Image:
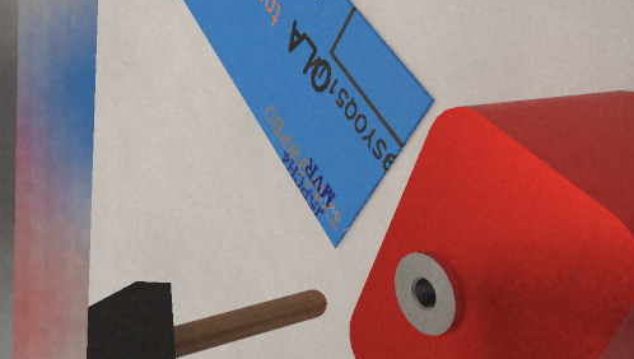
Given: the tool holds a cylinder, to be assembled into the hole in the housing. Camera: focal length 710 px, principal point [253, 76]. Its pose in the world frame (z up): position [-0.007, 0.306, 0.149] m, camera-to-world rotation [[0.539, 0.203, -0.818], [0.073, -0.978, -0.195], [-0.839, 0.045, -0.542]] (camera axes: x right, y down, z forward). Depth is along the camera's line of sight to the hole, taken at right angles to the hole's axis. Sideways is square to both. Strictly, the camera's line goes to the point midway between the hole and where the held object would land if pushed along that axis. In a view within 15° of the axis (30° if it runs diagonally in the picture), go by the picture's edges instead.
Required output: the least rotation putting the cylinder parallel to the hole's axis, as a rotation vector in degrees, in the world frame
[-4, 5, 0]
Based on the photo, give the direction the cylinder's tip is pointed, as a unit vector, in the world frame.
[0.08, 0.06, -0.99]
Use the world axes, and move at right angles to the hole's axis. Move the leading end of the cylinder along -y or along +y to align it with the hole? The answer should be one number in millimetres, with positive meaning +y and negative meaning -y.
-6.1
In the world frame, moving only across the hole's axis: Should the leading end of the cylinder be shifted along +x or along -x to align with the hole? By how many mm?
2.6 mm -x
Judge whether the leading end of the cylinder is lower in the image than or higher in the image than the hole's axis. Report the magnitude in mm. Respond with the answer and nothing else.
3.4 mm higher
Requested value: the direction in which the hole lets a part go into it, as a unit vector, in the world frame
[0.00, 0.00, -1.00]
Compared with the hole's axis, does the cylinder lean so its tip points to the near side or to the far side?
Near side
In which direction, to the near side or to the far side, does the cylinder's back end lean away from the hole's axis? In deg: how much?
6° to the far side
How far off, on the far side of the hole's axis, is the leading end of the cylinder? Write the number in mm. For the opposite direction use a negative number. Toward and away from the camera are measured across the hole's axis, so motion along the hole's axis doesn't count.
-5.7
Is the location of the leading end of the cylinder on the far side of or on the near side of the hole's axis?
Near side
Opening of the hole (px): [423, 293]
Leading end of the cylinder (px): [324, 300]
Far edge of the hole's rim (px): [414, 296]
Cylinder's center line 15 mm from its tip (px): [241, 323]
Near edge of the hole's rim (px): [433, 291]
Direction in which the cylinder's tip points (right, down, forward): [0.88, -0.09, 0.46]
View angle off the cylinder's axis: 60°
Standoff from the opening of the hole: 26.0 mm
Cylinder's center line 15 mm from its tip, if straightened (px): [245, 322]
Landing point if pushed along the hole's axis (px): [438, 269]
